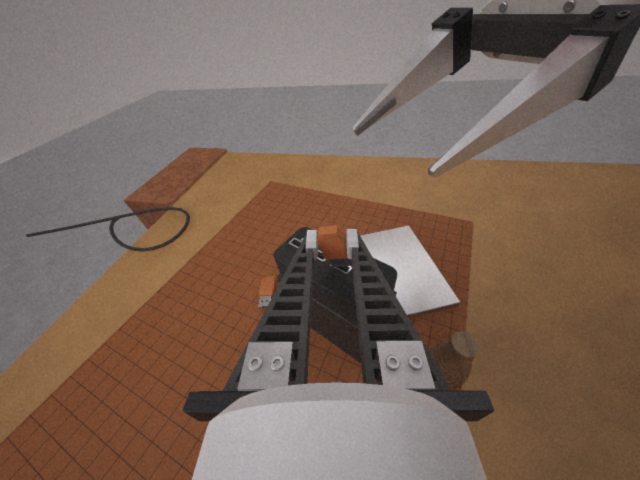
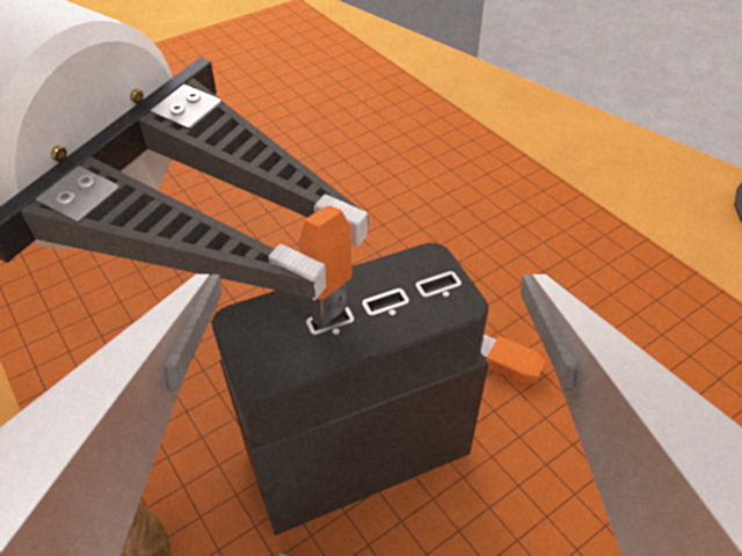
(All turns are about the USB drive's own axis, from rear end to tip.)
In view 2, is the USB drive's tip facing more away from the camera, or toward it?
Away
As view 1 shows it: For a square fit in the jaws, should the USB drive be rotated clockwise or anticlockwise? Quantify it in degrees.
5 degrees anticlockwise
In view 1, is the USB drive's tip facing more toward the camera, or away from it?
Away
